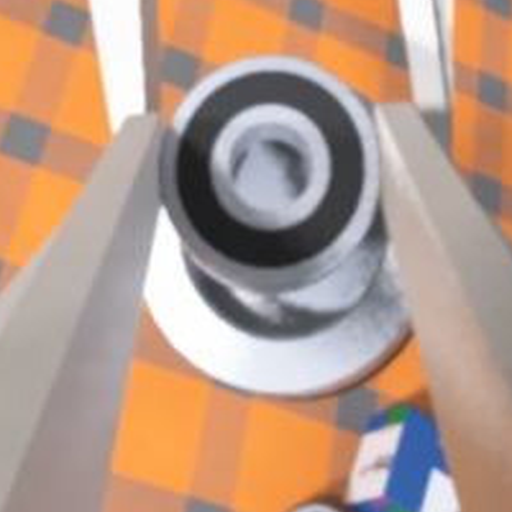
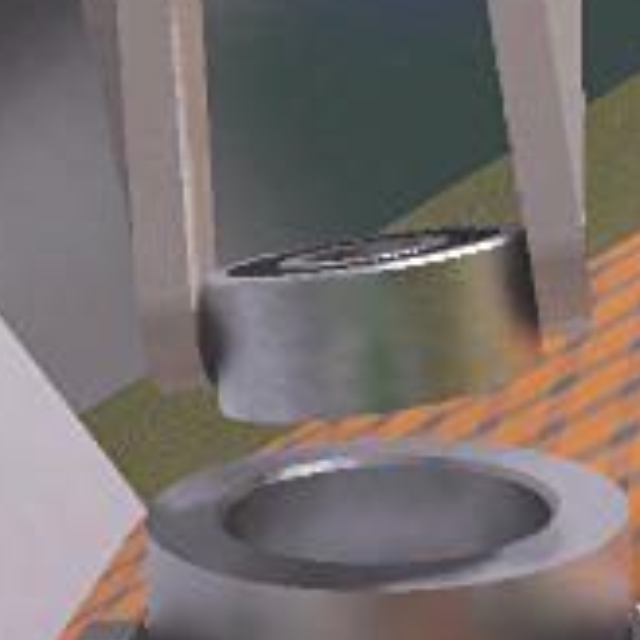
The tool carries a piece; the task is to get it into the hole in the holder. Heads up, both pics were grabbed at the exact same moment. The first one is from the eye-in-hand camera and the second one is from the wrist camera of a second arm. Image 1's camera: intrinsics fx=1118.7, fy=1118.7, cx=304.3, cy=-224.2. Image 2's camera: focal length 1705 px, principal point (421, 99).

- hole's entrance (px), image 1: (282, 221)
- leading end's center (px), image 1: (270, 180)
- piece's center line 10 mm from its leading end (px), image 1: (270, 166)
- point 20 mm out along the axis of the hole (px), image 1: (261, 191)
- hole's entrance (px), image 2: (387, 504)
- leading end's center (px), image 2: (383, 381)
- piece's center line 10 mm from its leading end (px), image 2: (365, 264)
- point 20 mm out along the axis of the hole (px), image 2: (383, 275)
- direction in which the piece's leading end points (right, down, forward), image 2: [0.15, 0.99, 0.01]
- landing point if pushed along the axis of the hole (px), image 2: (386, 515)
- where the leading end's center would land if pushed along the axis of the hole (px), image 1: (282, 197)
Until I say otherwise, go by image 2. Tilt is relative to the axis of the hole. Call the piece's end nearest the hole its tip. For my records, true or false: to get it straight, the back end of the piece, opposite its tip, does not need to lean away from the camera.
True
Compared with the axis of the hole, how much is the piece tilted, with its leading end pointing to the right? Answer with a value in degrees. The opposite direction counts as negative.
7.5
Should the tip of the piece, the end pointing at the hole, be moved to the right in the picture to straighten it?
No
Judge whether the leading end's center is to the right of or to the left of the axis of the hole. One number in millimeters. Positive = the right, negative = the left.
-0.2
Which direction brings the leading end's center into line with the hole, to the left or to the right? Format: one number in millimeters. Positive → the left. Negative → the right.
-0.2
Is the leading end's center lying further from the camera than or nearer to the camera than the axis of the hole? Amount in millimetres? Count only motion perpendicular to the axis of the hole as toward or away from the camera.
nearer, 3.1 mm
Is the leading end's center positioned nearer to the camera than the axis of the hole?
yes
